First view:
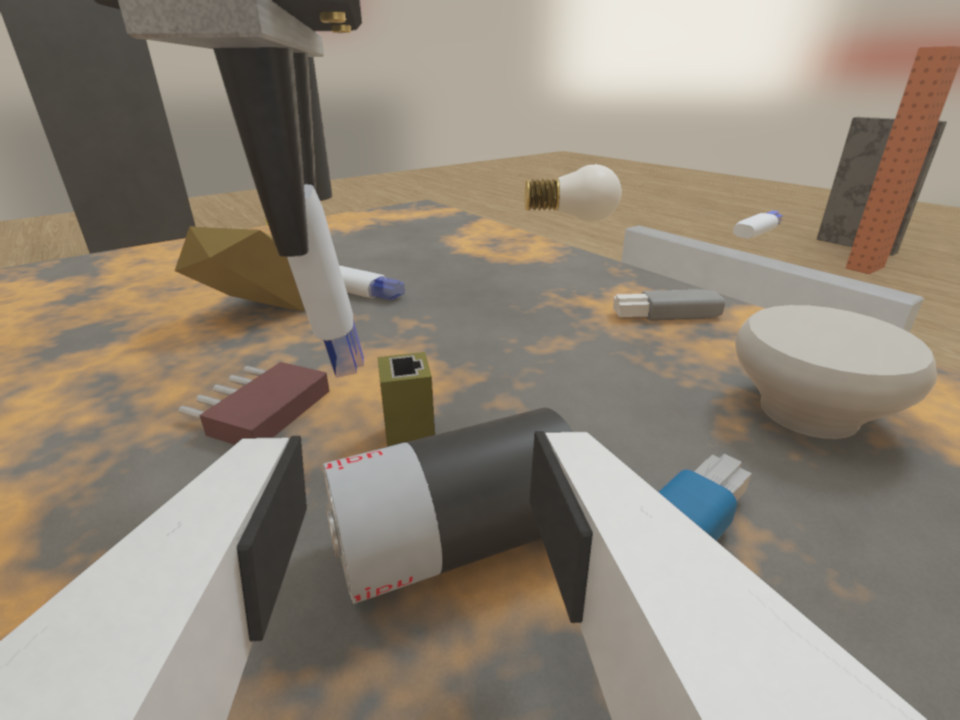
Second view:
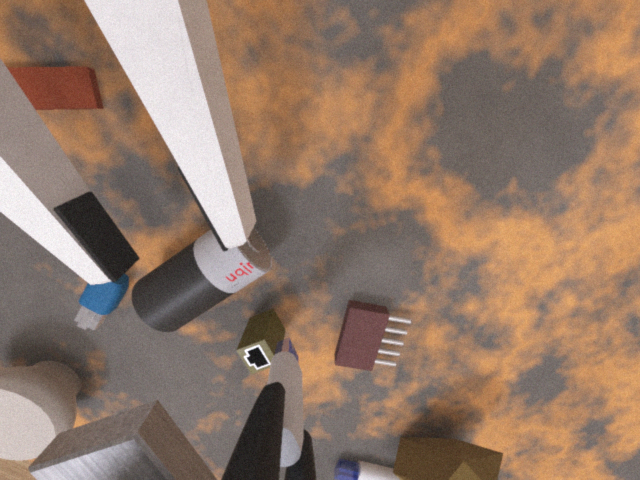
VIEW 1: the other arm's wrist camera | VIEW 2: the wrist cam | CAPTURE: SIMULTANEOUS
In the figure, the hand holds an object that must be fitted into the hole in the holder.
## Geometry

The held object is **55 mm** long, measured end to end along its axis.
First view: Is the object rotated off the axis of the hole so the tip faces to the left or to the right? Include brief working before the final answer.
Tip at (346, 365)
30 mm back along its center line: (320, 280)
If it were straight, that would be at (333, 275)
The difference has a component of 13.3 px to the left
At about 3.61 px/mm, that's 13.3 / 3.61 = 3.7 mm
Its rear end leans asin(3.7 / 30) = 7° that way, so its tip points to the right
=> right

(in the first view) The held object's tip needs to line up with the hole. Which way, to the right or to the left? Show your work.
Tip at (346, 365), hole at (403, 366)
Gap along the axis ≈ 2.8 mm
Pushed straight in, it lands at (348, 373)
Its miss has a component of 56.0 px to the left
Scale that way ≈ 3.17 px/mm
Offset = 56.0 / 3.17 = 17.7 mm
=> right

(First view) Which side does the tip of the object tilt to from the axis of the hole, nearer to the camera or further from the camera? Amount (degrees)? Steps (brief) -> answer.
If it were straight, the object would be seen about 62° from end-on
It's seen about 57° from end-on
Its rear end leans 62 - 57 = 5° nearer to the camera, so its tip points further from the camera
=> further, 5°
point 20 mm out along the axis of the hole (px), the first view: (398, 309)
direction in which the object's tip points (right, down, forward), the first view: [0.12, 0.82, 0.57]
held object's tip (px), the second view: (287, 349)
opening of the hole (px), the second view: (257, 357)
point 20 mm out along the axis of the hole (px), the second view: (248, 388)
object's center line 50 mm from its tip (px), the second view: (282, 434)
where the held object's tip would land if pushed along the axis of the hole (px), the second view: (288, 345)
